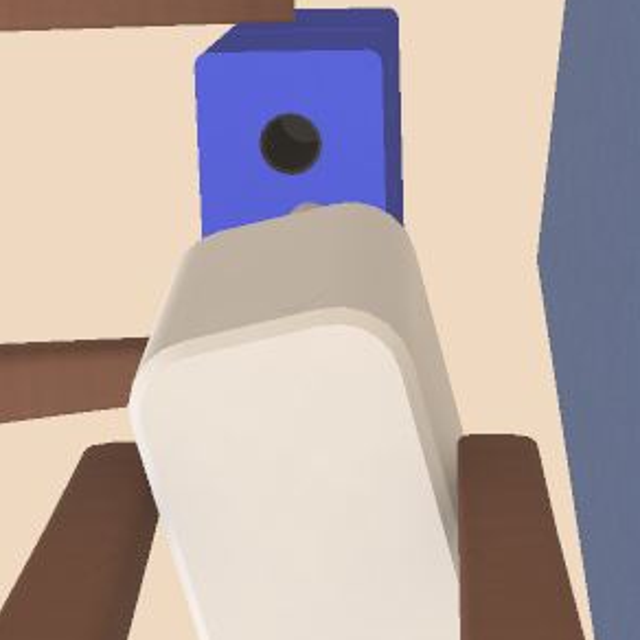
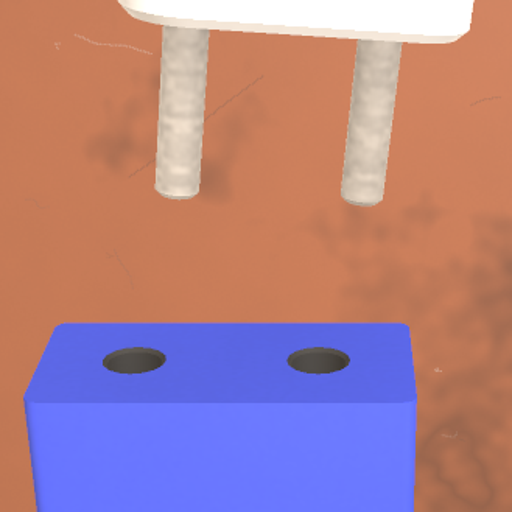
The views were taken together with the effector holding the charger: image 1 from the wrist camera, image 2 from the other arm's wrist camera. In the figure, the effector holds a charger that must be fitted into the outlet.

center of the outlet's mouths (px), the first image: [293, 232]
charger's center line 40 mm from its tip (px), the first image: [312, 492]
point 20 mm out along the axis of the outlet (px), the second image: [218, 172]
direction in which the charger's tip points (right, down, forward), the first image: [-0.01, -0.29, 0.96]
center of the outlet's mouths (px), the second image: [226, 360]
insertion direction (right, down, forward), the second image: [0.00, 0.89, 0.46]
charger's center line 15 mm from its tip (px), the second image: [283, 48]
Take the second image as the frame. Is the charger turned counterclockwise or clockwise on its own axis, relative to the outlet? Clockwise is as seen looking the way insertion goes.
counterclockwise
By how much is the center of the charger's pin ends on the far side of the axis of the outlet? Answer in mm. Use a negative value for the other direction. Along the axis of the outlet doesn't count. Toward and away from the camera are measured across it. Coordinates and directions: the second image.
5.0
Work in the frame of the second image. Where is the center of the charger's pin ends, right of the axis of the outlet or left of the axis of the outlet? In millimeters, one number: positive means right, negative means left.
5.0
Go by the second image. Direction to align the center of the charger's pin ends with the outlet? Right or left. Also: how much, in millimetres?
left, 5.0 mm
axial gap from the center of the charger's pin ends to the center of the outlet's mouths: 15.7 mm
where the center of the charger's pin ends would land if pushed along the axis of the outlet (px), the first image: [346, 275]
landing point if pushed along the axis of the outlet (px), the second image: [273, 339]
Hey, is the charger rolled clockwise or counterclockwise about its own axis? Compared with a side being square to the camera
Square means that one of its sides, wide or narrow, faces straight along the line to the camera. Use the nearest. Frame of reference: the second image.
counterclockwise
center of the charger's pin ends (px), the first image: [335, 312]
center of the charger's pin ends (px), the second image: [270, 197]
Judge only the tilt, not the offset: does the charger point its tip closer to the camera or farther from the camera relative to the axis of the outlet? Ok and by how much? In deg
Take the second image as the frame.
closer, 0.8°
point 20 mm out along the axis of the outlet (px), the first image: [274, 277]
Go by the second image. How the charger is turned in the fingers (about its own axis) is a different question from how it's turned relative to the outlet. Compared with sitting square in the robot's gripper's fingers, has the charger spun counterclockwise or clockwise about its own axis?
counterclockwise
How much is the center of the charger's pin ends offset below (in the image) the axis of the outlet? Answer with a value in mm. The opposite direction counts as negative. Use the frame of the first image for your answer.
4.6
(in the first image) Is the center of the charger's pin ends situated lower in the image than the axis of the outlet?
yes
